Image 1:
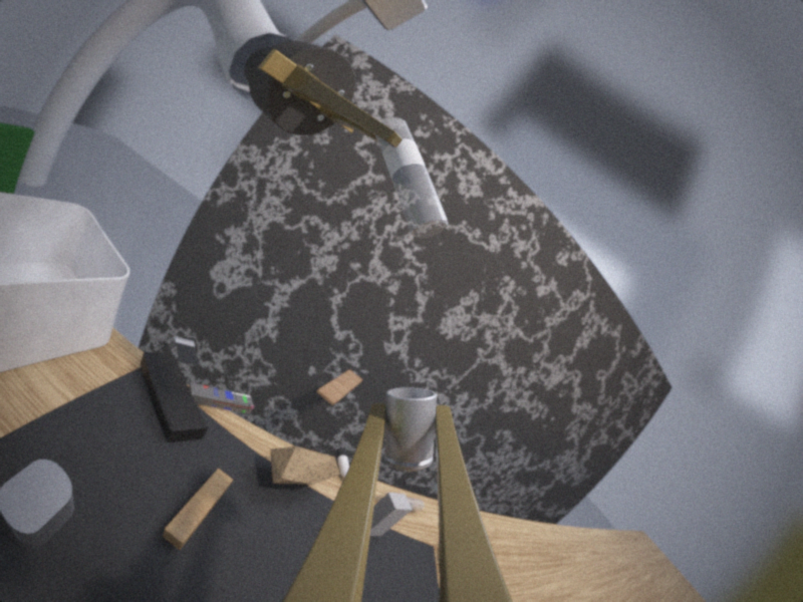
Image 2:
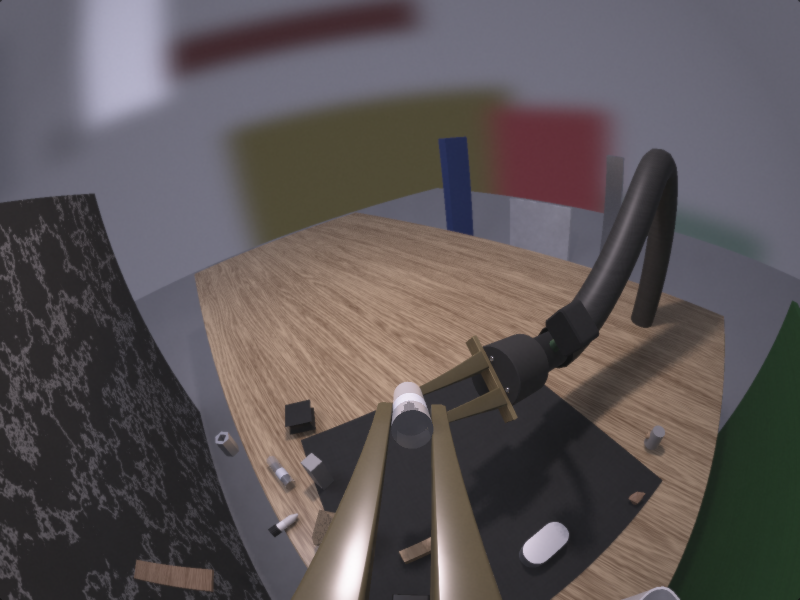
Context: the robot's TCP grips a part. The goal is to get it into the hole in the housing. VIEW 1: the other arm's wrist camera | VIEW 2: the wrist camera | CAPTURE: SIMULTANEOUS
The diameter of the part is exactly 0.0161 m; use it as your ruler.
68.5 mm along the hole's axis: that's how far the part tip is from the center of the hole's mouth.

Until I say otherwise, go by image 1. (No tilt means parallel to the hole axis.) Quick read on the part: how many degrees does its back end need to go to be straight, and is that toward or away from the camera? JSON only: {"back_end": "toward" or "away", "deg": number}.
{"back_end": "toward", "deg": 6}
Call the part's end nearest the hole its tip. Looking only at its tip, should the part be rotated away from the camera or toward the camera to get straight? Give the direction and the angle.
Away from the camera, 6°
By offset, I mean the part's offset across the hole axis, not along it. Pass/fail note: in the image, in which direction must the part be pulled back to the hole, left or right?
Left
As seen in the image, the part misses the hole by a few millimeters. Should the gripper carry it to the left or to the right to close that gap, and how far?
To the left, 5.6 mm
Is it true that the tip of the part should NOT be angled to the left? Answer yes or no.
no
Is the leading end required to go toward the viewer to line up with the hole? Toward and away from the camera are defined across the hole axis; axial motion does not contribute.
No
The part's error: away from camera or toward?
Toward the camera.
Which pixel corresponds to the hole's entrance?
x=411, y=393
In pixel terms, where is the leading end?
x=430, y=230
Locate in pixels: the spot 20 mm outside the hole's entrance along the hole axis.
x=413, y=346
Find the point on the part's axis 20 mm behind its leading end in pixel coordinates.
x=415, y=191
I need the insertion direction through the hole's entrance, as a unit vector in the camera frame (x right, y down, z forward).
[-0.04, 1.00, -0.06]
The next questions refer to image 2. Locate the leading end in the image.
x=407, y=395
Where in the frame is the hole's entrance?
x=409, y=413
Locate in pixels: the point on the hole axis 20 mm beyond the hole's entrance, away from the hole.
x=408, y=411
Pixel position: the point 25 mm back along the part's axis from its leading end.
x=409, y=406
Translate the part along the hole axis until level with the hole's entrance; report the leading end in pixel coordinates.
x=408, y=406
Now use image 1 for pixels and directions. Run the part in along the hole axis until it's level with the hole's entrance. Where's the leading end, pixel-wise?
x=424, y=394
